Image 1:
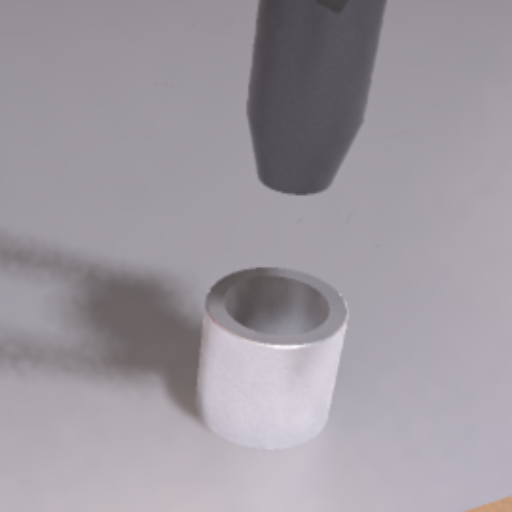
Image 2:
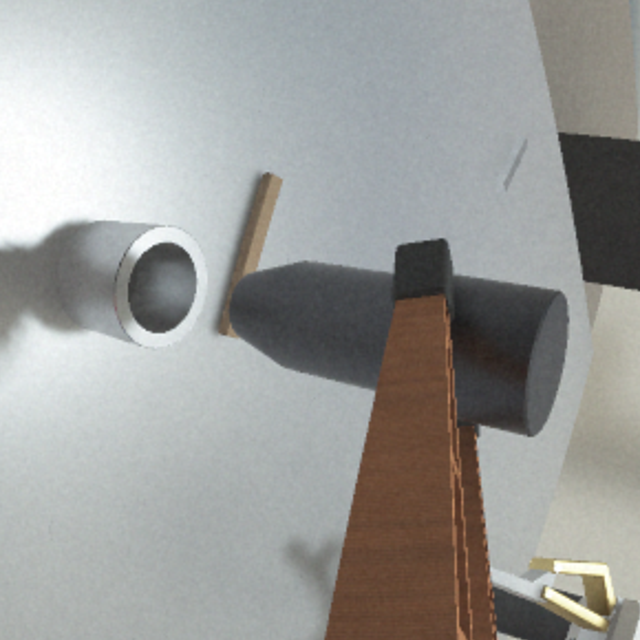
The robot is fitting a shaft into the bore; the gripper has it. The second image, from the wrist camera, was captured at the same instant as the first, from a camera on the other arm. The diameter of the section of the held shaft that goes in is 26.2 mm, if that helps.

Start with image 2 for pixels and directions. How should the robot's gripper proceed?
It's lined up and straight, so slide it straight in.
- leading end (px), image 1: (295, 176)
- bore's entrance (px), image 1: (276, 304)
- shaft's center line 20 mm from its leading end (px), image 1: (307, 94)
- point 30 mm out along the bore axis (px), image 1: (292, 199)
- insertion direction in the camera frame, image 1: [0.00, 0.75, 0.67]
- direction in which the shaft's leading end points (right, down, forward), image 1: [0.00, 0.75, 0.66]
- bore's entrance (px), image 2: (163, 287)
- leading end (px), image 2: (252, 306)
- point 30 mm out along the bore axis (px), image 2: (236, 302)
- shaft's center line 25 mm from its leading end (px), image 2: (333, 321)
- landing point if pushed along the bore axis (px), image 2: (163, 288)
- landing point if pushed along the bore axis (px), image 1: (275, 304)
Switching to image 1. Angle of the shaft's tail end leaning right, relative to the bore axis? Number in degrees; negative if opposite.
0
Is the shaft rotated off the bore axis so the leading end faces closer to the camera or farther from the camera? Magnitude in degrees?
0°
